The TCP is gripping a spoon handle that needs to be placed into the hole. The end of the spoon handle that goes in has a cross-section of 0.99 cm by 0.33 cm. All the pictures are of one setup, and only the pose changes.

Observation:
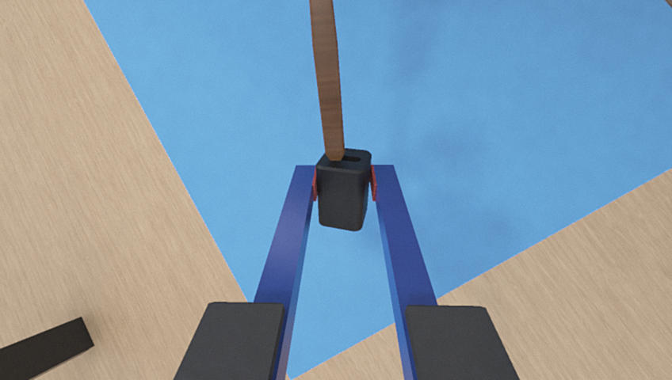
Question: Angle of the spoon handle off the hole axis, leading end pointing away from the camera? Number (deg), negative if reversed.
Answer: 2

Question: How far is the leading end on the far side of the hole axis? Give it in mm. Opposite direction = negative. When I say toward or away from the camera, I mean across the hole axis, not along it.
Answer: -2.3
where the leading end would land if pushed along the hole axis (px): [335, 160]
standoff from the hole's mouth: 0.4 mm

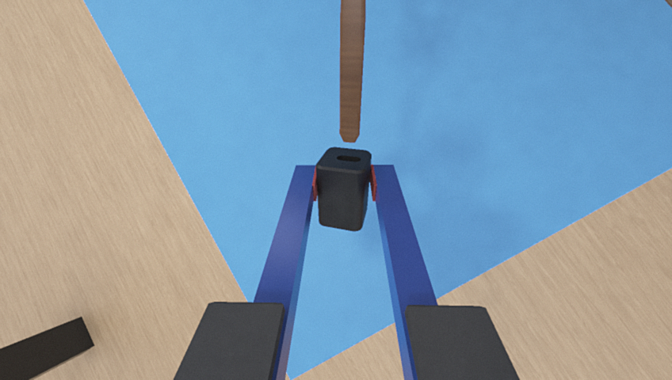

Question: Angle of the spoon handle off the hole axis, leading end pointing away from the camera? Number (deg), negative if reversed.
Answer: 0

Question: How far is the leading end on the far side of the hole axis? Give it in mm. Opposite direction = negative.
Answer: 0.0
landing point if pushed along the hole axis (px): [348, 158]
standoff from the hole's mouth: 9.0 mm

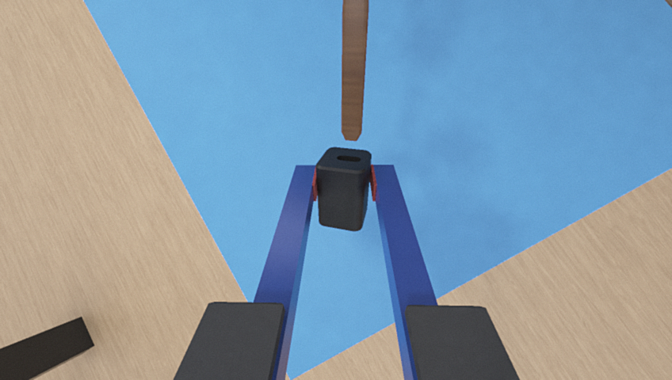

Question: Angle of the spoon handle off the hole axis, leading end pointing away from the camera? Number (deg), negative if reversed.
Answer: 0

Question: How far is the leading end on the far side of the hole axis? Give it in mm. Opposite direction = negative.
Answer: -1.4
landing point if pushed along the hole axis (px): [350, 159]
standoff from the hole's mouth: 10.5 mm

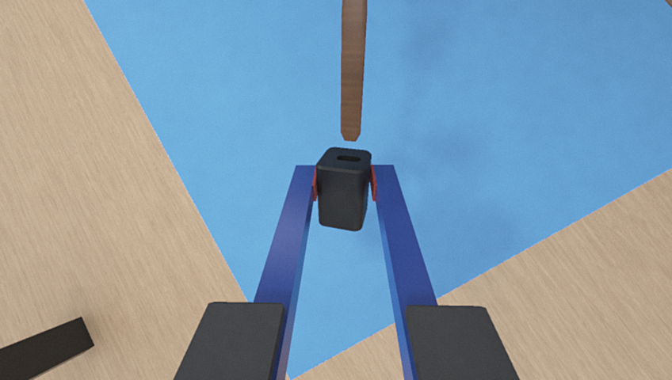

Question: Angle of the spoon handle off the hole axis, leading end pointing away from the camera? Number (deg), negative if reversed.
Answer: 0

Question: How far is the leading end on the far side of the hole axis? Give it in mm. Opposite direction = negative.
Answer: 0.3
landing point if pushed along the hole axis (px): [349, 158]
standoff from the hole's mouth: 9.5 mm

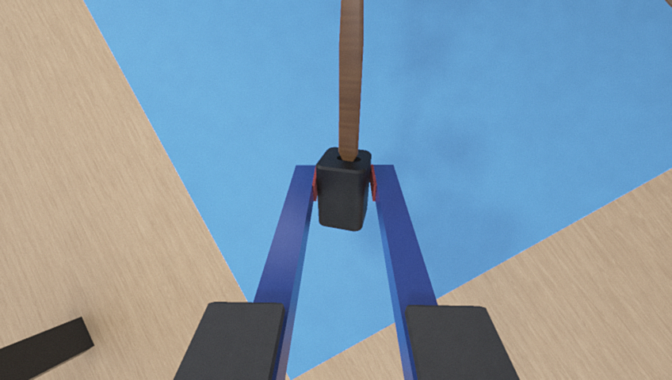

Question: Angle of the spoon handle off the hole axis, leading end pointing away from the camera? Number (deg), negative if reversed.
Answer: 0

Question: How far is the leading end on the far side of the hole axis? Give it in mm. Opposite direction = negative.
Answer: -2.1
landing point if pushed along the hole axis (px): [348, 160]
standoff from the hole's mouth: 0.2 mm

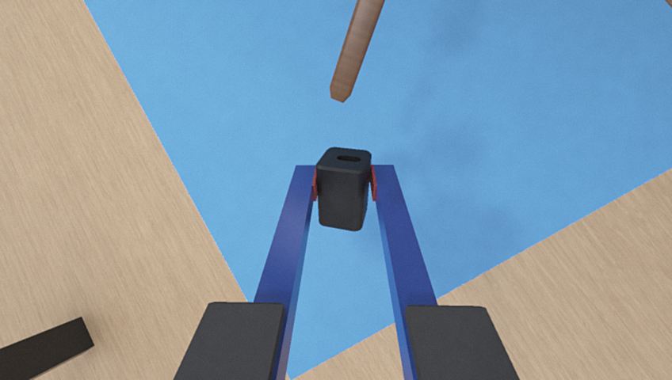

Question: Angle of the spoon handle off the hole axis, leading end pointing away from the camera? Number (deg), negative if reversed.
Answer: -5

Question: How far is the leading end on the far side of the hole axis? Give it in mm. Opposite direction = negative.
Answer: -2.3
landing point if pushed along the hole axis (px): [336, 160]
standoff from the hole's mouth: 29.0 mm

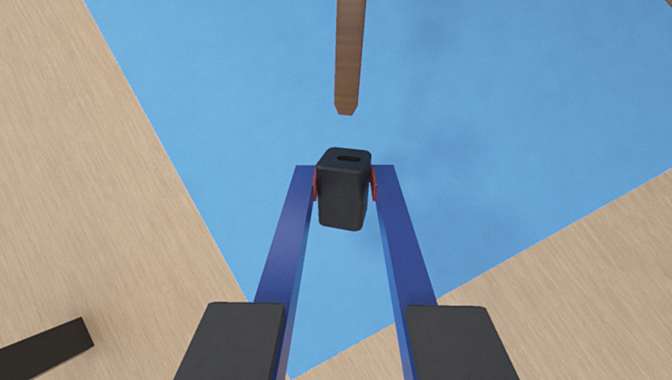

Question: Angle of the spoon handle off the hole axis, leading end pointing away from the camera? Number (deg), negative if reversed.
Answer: 0

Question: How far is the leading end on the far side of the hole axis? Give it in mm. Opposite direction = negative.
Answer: -11.5
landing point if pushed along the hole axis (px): [344, 169]
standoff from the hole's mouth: 25.4 mm

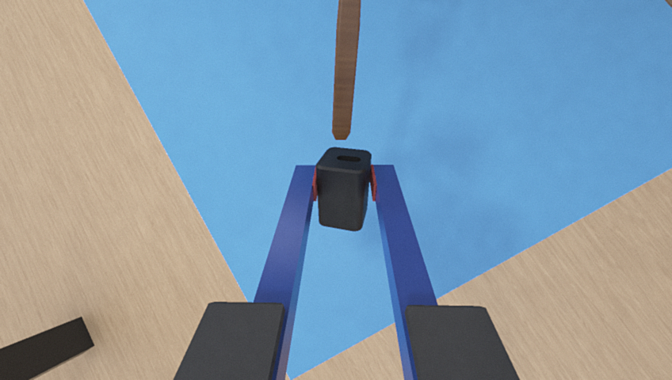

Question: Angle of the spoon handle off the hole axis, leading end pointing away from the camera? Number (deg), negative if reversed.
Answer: 1

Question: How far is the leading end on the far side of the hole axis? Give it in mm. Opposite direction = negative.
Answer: 9.7
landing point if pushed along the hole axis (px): [340, 150]
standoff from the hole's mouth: 6.4 mm
